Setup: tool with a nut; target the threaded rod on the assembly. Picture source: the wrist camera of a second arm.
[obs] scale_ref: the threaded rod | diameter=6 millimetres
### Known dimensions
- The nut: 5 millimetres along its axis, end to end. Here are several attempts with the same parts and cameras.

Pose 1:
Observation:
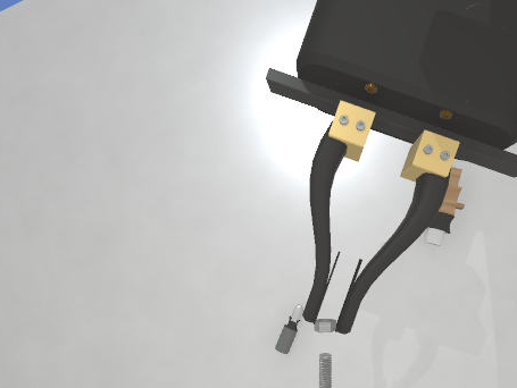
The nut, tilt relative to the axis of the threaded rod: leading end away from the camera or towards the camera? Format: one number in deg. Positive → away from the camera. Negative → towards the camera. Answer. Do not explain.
-3

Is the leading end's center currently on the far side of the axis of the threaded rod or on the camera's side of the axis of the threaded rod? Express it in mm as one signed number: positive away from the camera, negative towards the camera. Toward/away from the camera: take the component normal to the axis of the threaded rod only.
8.3
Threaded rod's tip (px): (325, 354)
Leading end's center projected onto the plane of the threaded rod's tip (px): (325, 349)

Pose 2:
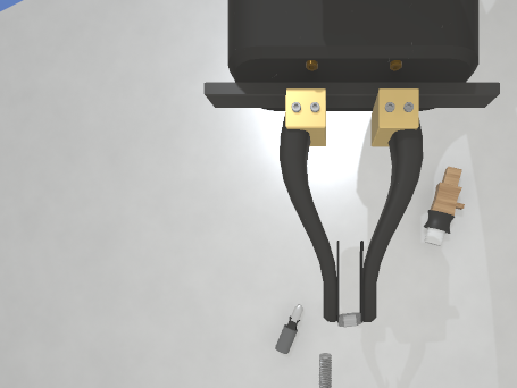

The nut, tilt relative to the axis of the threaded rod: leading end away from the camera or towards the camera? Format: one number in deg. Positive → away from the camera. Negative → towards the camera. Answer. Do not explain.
-6
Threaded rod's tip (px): (325, 354)
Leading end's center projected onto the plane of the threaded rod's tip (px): (349, 355)

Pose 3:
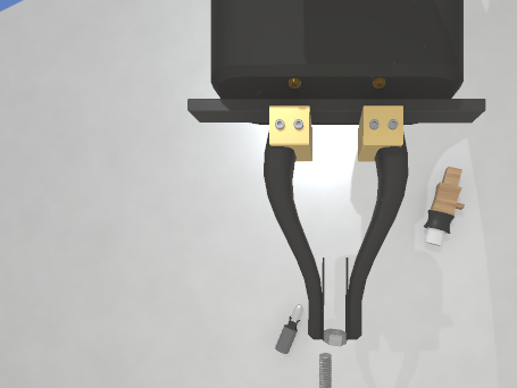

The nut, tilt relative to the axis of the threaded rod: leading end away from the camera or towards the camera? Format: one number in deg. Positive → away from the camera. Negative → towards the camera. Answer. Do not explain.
0

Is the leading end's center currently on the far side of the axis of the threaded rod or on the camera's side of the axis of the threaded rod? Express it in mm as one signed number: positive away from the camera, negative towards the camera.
-1.2
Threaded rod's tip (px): (325, 354)
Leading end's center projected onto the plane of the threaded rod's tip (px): (334, 355)

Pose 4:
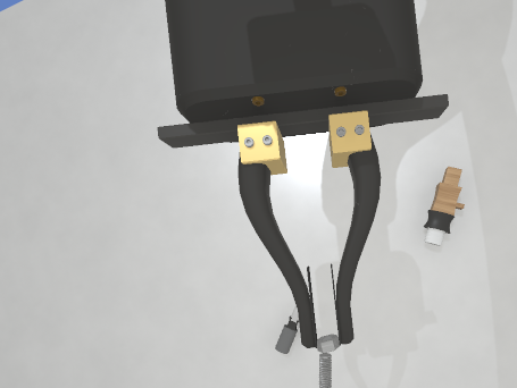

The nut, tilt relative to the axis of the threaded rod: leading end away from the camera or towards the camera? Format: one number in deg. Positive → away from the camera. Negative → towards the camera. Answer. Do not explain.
0

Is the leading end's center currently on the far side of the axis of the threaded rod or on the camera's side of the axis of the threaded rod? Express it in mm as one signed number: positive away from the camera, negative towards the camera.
0.7
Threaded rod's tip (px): (325, 354)
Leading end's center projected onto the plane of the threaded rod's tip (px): (329, 354)

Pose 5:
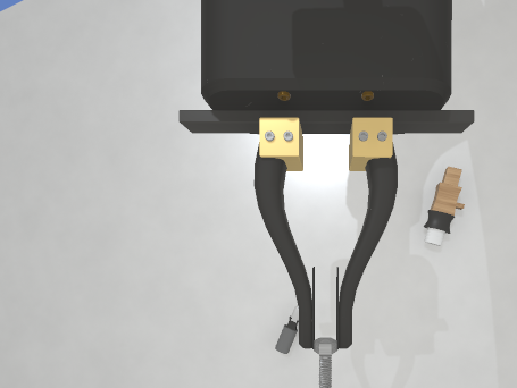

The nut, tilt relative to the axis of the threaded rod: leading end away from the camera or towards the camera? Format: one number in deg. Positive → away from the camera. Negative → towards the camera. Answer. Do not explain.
0

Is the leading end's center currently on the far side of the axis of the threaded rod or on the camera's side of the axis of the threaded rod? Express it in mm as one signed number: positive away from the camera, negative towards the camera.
0.0
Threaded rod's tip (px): (325, 354)
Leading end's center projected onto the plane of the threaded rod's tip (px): (325, 354)

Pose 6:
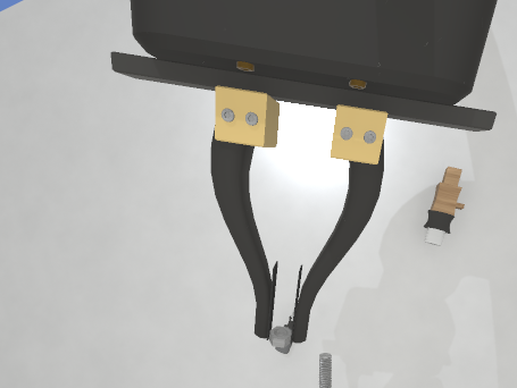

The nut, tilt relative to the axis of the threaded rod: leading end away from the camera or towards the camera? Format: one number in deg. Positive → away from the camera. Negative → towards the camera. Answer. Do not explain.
20

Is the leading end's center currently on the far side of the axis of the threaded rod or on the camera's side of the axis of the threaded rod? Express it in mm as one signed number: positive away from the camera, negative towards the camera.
6.6
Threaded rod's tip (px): (325, 354)
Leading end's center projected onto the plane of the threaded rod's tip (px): (279, 351)

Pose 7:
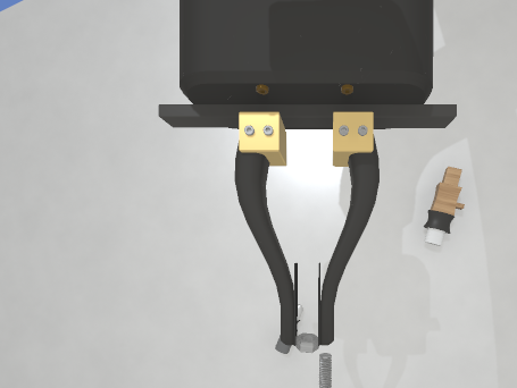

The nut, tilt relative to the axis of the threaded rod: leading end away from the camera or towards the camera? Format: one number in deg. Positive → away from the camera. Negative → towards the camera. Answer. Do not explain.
8

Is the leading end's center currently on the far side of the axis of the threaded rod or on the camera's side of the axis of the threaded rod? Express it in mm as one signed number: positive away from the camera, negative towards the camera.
-0.3
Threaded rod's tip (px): (325, 354)
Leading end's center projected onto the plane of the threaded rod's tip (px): (307, 355)

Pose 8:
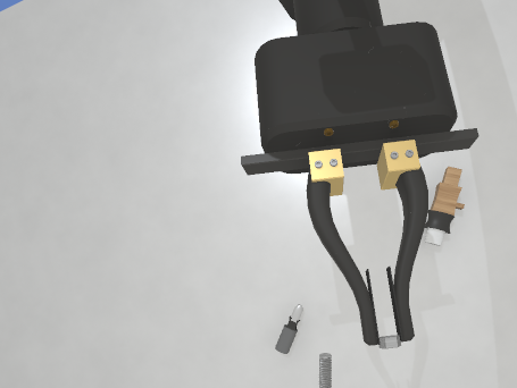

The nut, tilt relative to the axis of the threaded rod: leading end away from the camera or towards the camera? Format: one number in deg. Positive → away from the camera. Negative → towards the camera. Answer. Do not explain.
-12

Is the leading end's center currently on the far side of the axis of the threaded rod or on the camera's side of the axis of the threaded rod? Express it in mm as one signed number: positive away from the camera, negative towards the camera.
10.5
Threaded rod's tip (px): (325, 354)
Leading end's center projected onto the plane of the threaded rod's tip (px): (390, 350)
